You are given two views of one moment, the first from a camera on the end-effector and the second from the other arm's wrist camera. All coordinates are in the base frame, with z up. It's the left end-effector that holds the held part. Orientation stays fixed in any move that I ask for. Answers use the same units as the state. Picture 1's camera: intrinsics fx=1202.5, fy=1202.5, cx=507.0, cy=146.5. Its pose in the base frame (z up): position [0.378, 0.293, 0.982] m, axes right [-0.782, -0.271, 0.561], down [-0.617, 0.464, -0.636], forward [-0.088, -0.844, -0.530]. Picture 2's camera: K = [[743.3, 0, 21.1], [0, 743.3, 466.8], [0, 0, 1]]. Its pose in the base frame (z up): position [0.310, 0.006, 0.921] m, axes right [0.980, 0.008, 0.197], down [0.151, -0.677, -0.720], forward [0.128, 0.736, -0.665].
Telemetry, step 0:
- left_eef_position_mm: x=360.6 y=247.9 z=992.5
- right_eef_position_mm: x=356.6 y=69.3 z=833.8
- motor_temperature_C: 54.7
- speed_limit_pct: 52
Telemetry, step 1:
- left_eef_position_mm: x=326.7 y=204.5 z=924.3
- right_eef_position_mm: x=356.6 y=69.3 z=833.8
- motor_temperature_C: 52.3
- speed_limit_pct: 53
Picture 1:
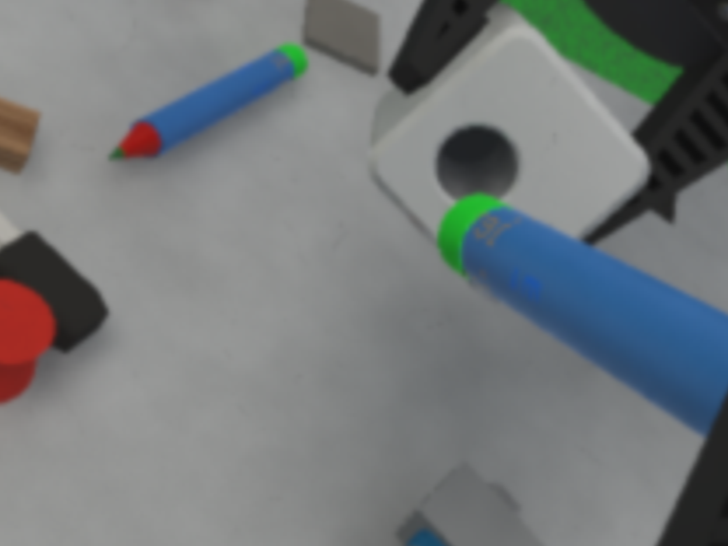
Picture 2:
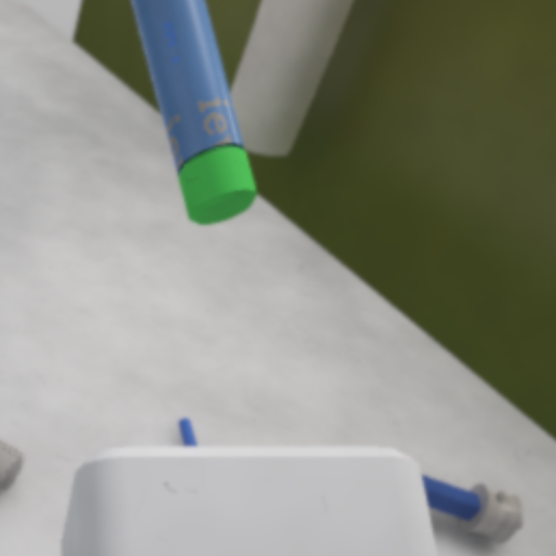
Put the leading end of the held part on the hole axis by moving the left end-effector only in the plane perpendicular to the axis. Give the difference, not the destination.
x=-4.4 y=-0.7 z=0.5
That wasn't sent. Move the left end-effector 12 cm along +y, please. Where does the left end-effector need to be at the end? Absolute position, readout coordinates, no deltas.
x=326.7 y=324.5 z=924.3
